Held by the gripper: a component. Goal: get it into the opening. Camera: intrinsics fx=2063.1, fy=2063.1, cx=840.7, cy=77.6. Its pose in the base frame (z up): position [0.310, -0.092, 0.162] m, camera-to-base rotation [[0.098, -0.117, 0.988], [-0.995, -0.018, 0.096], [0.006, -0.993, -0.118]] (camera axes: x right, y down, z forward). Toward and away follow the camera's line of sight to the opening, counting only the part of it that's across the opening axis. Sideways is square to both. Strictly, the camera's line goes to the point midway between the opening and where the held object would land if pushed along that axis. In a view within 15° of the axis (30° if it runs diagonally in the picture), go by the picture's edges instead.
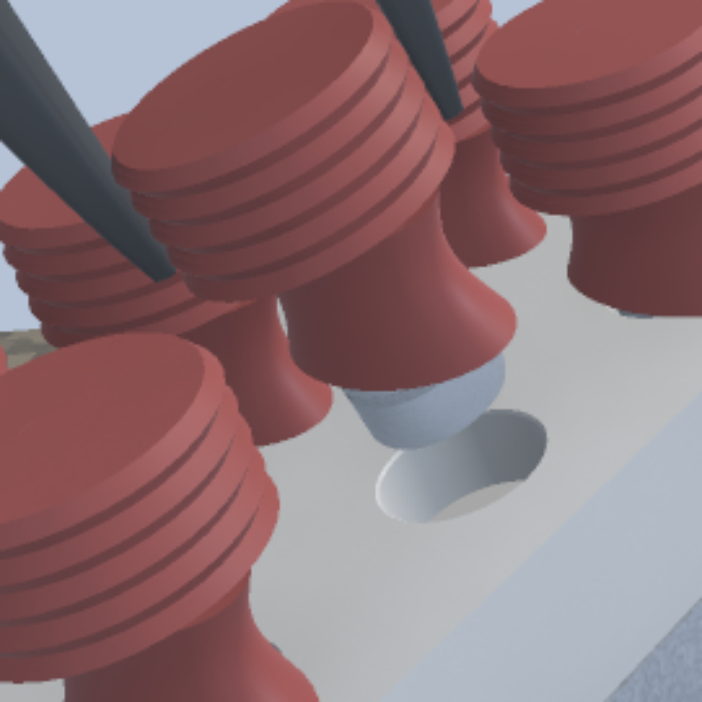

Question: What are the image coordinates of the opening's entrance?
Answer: (461,464)
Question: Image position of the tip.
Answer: (441,399)
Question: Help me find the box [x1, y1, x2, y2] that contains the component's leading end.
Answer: [377, 351, 505, 449]
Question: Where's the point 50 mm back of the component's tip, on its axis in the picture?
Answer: (290,156)
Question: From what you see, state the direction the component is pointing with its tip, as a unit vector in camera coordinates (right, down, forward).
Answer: [0.37, 0.81, 0.47]
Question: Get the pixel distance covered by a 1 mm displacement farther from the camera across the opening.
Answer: 3.3
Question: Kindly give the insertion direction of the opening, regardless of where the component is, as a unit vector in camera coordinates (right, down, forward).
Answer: [0.24, 0.87, 0.42]
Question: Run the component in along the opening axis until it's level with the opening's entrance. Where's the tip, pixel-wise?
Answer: (455,436)
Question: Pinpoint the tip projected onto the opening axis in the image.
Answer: (446,426)
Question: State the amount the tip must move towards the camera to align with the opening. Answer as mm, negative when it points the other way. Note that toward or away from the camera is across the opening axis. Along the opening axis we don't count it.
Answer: 8.6
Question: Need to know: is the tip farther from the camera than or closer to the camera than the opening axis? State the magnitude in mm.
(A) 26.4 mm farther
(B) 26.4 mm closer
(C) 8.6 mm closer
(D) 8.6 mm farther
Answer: D
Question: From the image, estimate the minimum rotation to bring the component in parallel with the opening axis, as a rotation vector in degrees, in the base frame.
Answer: [7, 4, 2]
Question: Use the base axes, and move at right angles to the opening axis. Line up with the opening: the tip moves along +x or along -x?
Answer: -x
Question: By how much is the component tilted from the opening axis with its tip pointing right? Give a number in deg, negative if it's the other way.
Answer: 8
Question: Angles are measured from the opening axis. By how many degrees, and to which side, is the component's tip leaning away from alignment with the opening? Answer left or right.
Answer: 8 degrees, right
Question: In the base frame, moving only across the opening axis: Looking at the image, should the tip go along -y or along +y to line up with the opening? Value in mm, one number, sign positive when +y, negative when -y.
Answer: -3.1
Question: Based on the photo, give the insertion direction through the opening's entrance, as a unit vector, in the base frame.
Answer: [0.34, -0.21, -0.92]
